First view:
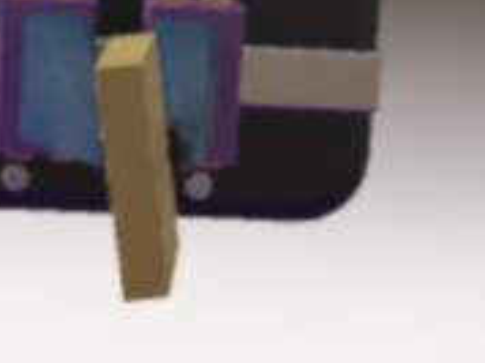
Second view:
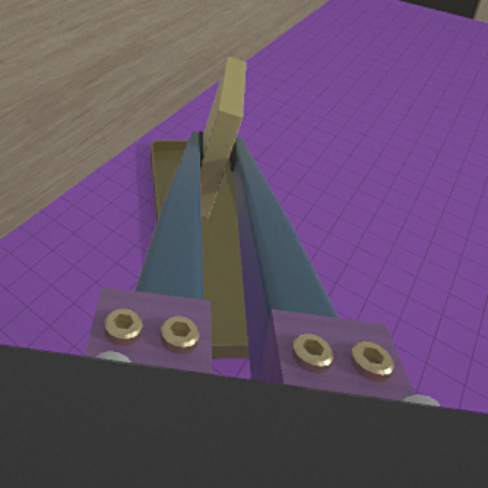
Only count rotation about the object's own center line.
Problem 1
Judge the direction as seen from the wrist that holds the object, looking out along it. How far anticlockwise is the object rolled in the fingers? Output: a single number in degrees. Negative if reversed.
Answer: -9.9
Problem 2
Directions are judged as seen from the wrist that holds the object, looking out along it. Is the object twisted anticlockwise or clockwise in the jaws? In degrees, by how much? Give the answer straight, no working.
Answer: clockwise, 9.9°
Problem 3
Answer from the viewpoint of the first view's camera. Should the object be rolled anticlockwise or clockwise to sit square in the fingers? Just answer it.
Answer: clockwise
